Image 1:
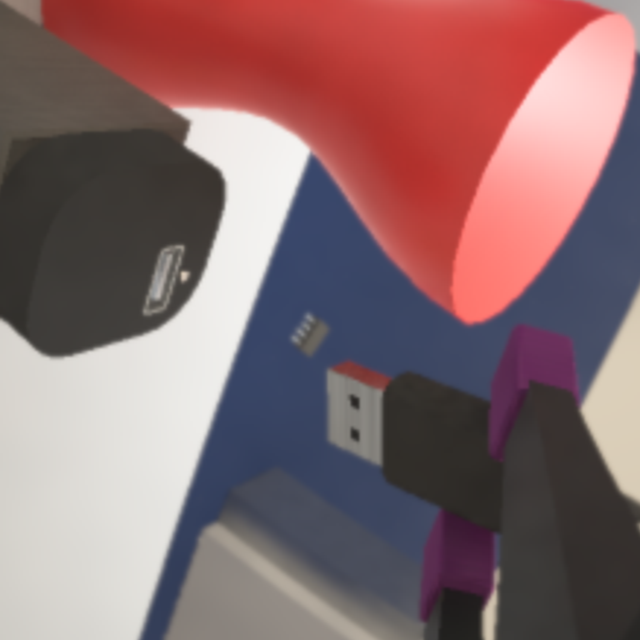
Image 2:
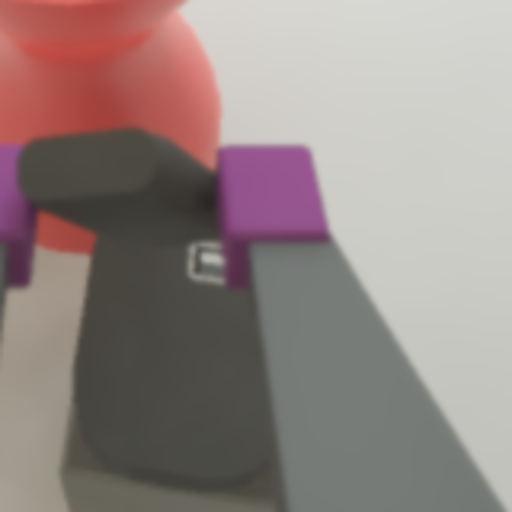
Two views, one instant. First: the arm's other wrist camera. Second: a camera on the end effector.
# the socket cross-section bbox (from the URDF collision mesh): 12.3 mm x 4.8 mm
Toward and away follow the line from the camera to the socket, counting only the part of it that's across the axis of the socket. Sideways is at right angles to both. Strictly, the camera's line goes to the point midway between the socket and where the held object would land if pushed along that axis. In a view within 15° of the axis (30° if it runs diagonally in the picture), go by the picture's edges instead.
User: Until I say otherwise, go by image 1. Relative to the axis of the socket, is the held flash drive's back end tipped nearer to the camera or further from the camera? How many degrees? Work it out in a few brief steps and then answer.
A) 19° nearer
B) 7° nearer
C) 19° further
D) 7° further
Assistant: If it were straight, the held flash drive would be seen about 69° from end-on
It's seen about 50° from end-on
Its back end leans 69 - 50 = 19° nearer to the camera, so its tip points further from the camera
Answer: A

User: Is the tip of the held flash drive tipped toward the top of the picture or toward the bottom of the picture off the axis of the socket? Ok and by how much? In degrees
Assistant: down, 7°

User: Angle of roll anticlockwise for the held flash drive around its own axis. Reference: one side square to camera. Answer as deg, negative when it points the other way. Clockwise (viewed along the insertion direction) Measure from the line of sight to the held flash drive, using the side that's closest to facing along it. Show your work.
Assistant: Across its tip, its midline runs from x=337, y=364 to x=338, y=436
Square to the camera, that would run from x=354, y=364 to x=321, y=437
So it's rolled about 35° anticlockwise
Answer: 35

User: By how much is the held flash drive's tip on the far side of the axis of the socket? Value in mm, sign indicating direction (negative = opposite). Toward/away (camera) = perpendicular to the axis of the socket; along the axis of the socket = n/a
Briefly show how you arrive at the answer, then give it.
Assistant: Image 1: tip at x=338, y=401, socket at x=163, y=280
Image 2: tip at x=198, y=226, socket at x=230, y=265
Let g be the gap along the axis, d the offset away from image 1's camera, and s the offset downward in image 1
s ≈ -0.2 mm
In image 1 it looks 31.0 mm out along the axis: 0.84 g + 0.54 d = 31.0
In image 2 it looks 3.6 mm out along the axis: 0.31 g + 0.86 d - 0.4 s = 3.6
Solving: g = 44.6 mm, d = -12.0 mm
Answer: -12.0

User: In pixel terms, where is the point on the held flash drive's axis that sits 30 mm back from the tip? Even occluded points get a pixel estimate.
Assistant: x=500, y=470

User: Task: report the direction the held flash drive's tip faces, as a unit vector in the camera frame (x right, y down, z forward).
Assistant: [-0.79, -0.15, 0.59]

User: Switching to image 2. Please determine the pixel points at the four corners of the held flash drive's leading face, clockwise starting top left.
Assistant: x=154, y=212, x=240, y=204, x=243, y=240, x=155, y=247

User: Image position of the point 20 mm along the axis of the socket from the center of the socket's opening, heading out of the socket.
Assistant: x=239, y=223

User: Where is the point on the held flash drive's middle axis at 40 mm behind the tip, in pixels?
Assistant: x=94, y=168

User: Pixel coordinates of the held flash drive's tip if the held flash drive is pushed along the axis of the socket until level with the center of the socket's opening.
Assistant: x=185, y=322

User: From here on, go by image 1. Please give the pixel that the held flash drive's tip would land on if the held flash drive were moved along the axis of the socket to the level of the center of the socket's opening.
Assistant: x=132, y=256

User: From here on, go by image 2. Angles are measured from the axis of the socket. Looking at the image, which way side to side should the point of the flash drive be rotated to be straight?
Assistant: Left

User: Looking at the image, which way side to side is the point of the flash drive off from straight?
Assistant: Right
